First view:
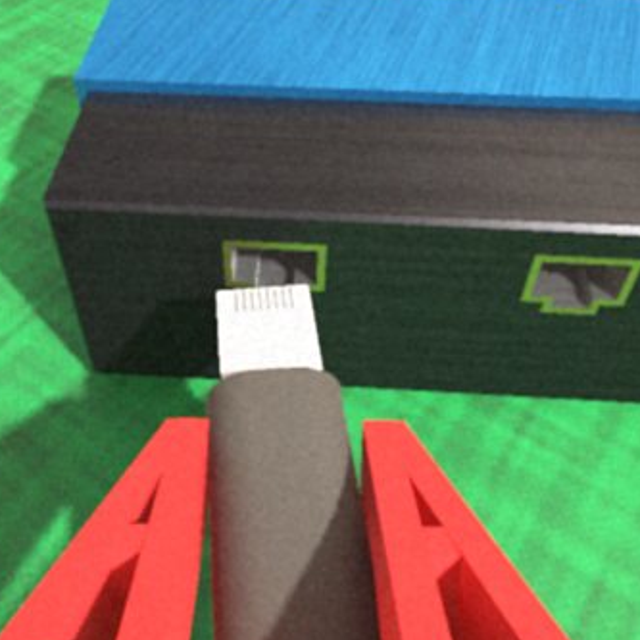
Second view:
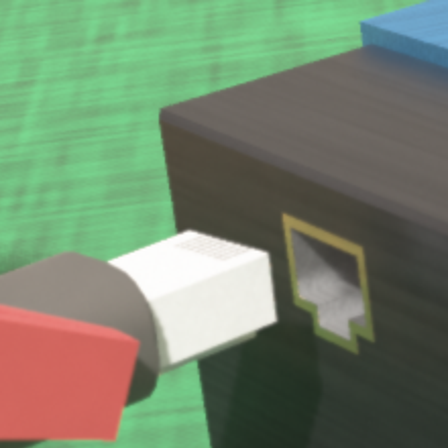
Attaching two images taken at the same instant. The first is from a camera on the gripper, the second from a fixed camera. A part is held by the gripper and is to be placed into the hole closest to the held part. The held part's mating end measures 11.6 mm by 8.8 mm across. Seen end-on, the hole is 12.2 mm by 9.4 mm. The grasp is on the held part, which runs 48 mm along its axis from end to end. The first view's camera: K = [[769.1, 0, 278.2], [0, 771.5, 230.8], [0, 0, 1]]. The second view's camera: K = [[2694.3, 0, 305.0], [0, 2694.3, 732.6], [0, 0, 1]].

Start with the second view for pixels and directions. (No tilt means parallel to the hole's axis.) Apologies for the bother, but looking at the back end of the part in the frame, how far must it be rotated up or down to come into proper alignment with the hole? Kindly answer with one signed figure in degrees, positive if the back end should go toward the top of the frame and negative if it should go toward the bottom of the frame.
+2°

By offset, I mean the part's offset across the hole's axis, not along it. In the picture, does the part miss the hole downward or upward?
It misses upward in the picture.

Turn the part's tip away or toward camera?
toward

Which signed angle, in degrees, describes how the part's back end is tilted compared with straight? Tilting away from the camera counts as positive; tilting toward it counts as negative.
-9°

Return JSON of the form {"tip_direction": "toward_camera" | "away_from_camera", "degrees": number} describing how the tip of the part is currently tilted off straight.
{"tip_direction": "away_from_camera", "degrees": 9}
